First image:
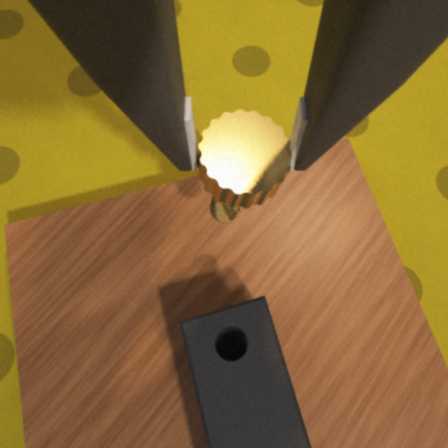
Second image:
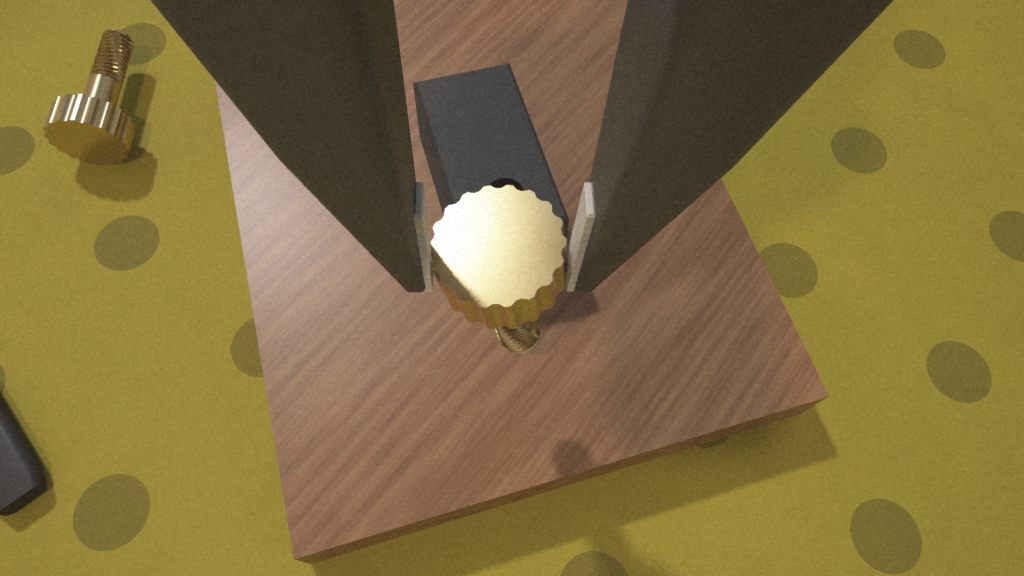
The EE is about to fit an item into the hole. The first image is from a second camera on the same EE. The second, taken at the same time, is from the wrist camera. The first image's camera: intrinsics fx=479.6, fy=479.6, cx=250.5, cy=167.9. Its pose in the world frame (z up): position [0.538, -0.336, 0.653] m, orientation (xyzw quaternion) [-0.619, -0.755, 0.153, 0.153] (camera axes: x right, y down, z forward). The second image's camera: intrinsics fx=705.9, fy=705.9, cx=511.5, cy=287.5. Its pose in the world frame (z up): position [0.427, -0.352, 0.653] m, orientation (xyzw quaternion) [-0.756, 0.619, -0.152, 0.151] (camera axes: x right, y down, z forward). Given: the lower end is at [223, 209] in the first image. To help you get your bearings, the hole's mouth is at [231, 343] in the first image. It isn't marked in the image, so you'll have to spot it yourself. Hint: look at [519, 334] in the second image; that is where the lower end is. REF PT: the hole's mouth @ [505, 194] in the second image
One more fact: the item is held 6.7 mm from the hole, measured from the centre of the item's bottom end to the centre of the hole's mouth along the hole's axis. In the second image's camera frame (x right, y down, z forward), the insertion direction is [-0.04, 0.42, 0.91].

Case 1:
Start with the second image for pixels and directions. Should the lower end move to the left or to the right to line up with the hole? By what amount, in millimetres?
Left, 6.6 mm

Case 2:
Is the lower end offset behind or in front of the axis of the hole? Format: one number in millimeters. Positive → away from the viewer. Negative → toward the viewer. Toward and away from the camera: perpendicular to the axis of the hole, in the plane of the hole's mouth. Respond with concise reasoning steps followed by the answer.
Lower end at [519, 334], hole at [505, 194]
Gap along the axis ≈ 6.7 mm
Pushed straight in, it lands at [518, 344]
Its miss has a component of 147.7 px toward the viewer
Scale that way ≈ 3.59 px/mm
Offset = 147.7 / 3.59 = 41.1 mm
=> -41.1

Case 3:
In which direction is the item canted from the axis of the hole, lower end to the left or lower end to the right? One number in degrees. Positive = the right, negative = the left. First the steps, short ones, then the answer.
Lower end at [519, 334]
30 mm back along its center line: [505, 277]
If it were straight, that would be at [527, 277]
The difference has a component of 22.1 px to the left
At about 5.26 px/mm, that's 22.1 / 5.26 = 4.2 mm
Its back end leans asin(4.2 / 30) = 8° that way, so its lower end points to the right
=> 8
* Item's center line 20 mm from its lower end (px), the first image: [232, 186]
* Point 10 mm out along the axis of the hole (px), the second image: [506, 172]
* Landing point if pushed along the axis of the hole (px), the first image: [224, 215]

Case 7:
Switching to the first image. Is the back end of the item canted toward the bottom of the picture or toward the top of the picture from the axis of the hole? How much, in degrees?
0°
